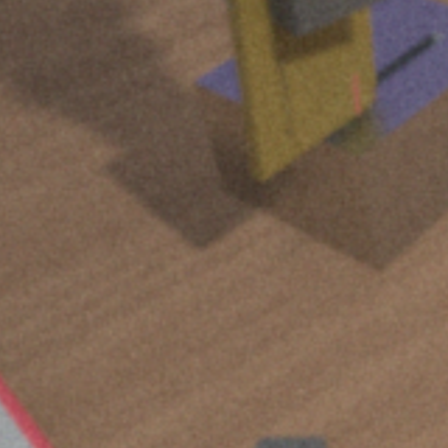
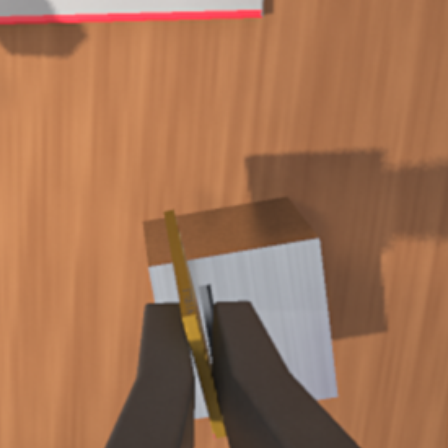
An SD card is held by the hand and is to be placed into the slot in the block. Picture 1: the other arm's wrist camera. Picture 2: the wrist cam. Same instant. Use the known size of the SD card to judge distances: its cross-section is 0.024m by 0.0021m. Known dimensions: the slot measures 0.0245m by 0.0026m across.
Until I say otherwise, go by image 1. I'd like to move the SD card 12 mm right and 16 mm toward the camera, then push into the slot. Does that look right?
No. That move goes the wrong way. Swing the SD card's rear end 4.4° left and 2.6° toward the camera, pivoting on its leading end. Roll it 3.9° clockwise, as seen from its rear end. Shift the SD card 12 mm right and 16 mm away from the camera. Then slide it straight in.
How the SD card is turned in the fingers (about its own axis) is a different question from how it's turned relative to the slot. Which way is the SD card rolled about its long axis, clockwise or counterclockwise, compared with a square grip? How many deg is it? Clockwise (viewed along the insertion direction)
12.9° counterclockwise
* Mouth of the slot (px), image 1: (389, 70)
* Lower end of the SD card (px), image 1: (317, 137)
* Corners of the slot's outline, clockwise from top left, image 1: (328, 107), (434, 31), (446, 35), (340, 112)
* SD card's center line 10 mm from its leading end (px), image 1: (311, 76)
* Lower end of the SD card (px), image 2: (181, 260)
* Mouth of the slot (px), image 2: (213, 335)
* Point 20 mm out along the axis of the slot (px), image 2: (231, 404)
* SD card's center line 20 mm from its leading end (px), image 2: (195, 326)
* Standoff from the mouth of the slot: 1 mm
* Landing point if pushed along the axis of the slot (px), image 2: (181, 257)
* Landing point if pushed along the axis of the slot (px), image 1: (319, 143)
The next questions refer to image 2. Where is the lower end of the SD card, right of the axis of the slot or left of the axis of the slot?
Left
